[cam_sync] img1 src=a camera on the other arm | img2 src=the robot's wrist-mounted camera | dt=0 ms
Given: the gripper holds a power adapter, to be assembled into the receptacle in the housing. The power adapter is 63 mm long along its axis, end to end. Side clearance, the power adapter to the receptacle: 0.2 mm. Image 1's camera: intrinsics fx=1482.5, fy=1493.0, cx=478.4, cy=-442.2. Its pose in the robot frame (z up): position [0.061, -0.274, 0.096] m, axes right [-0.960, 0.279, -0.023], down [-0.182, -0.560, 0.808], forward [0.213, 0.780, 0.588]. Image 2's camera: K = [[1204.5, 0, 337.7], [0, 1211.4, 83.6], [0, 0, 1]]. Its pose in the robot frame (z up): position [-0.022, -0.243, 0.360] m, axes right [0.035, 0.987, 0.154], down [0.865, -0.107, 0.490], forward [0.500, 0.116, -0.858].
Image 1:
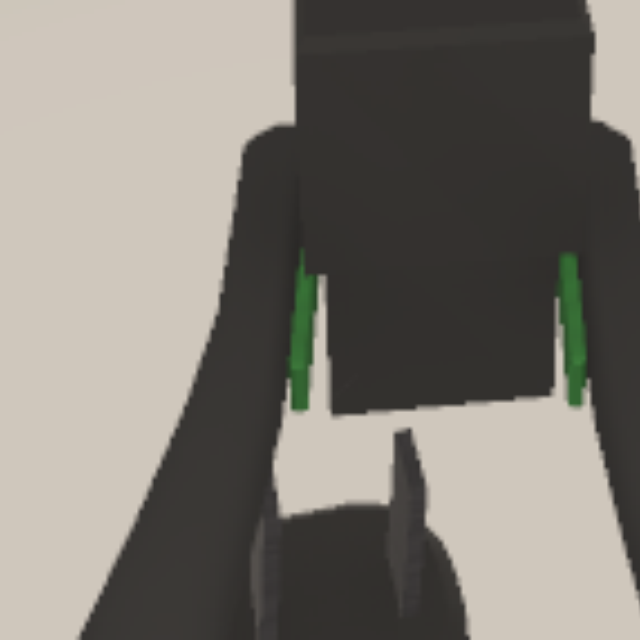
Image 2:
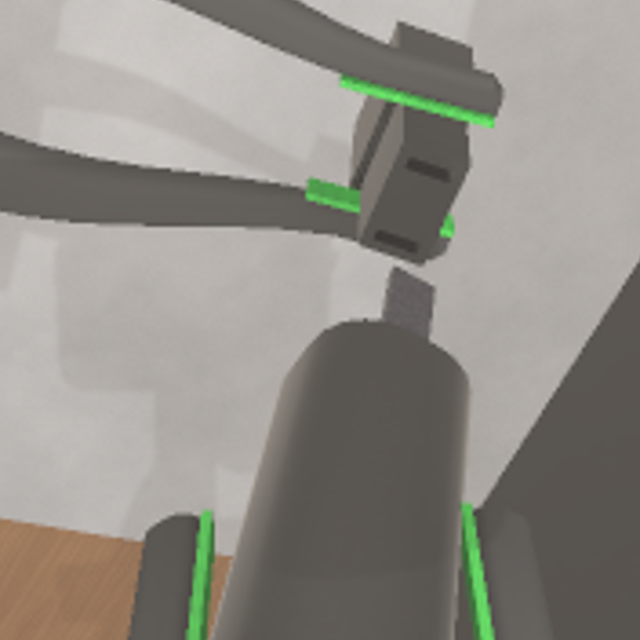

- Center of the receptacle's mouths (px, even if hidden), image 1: [437, 350]
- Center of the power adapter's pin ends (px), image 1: [340, 471]
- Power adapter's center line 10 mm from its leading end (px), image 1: [335, 555]
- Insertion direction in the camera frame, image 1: [0.01, -0.92, -0.40]
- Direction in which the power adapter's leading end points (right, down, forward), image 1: [0.07, -0.94, -0.32]
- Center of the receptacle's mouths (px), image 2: [413, 206]
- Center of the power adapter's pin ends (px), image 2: [388, 309]
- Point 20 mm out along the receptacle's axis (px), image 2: [413, 290]
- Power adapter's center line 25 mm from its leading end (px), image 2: [365, 444]
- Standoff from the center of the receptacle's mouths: 13.5 mm
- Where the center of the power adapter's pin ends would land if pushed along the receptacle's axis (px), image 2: [389, 252]
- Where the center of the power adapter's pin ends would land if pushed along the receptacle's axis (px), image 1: [336, 362]

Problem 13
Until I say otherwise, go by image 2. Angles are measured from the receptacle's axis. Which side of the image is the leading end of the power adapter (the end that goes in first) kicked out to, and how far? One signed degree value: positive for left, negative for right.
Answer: -6°

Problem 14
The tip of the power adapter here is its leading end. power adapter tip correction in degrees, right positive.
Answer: -6

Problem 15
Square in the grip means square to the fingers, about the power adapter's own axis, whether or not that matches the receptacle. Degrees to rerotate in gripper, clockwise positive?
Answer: -30°

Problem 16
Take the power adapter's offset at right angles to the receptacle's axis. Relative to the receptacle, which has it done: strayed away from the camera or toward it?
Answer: away

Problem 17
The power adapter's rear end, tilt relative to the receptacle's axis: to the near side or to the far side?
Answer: Far side

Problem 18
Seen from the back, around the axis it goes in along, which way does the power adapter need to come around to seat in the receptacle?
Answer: Counterclockwise

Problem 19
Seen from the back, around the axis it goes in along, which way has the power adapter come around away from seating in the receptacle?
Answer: Clockwise

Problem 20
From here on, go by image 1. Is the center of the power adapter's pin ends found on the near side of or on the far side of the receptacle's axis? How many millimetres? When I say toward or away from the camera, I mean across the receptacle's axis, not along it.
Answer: 0.5 mm to the near side
